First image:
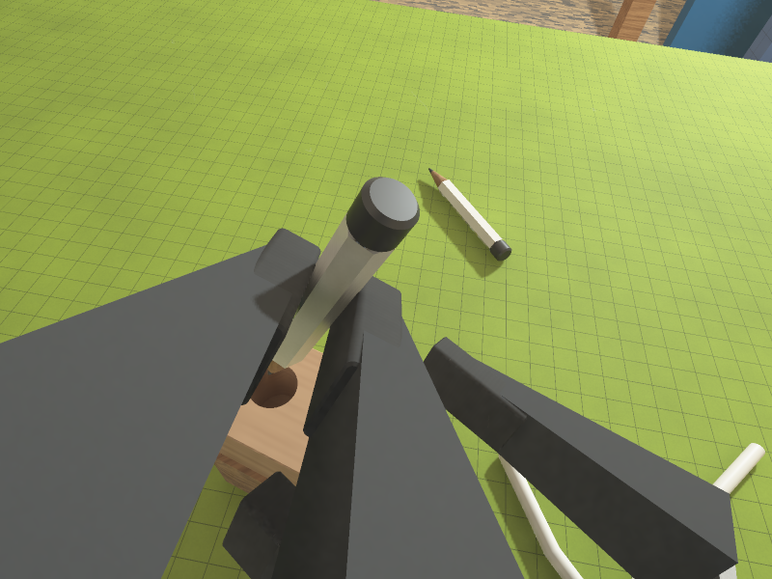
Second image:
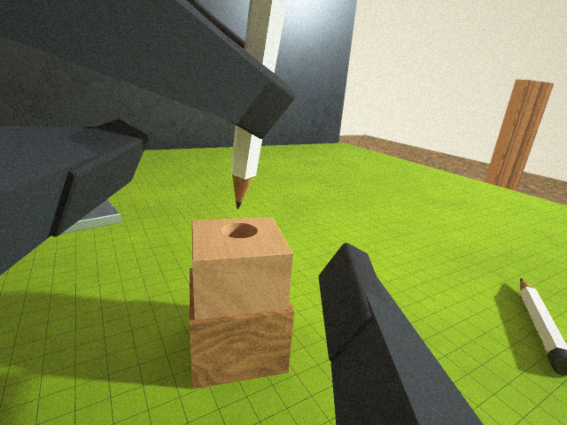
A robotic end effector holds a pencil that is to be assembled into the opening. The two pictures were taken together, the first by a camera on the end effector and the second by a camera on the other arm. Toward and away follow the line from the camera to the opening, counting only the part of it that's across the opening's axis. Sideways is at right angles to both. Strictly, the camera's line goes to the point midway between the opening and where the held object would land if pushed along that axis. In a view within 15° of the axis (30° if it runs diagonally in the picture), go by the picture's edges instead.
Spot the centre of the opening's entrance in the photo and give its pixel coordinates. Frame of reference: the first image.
(272, 385)
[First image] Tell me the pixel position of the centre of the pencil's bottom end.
(269, 373)
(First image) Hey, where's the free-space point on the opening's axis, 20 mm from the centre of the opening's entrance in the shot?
(265, 354)
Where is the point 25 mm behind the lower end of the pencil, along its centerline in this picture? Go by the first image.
(291, 342)
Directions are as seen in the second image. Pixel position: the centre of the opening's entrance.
(239, 230)
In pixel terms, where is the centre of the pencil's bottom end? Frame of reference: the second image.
(237, 208)
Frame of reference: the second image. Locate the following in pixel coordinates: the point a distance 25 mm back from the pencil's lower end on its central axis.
(244, 159)
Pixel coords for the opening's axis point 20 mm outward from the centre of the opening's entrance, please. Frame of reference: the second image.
(240, 187)
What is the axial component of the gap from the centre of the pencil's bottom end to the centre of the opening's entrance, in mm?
11 mm
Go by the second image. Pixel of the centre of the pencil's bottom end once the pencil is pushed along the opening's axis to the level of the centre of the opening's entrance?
(237, 231)
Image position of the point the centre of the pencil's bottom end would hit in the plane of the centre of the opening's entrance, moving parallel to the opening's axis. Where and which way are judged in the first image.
(273, 388)
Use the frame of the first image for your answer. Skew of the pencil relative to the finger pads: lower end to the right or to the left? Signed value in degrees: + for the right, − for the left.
0
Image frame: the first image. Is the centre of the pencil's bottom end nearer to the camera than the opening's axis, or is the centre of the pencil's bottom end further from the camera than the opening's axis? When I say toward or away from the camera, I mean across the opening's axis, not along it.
Nearer
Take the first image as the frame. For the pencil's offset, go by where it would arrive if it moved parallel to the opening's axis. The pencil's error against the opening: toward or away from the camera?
Toward
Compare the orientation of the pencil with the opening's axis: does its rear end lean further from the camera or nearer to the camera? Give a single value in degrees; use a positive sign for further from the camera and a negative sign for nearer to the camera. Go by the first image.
-14
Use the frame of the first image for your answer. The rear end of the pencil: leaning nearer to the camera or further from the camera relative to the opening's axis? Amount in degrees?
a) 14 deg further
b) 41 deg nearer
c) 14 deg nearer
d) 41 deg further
c
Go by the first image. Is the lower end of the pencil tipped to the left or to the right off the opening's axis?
Left
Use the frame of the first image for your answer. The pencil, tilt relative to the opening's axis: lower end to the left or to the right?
Left
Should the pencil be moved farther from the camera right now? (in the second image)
Yes
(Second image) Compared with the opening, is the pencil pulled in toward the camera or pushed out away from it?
Pulled in
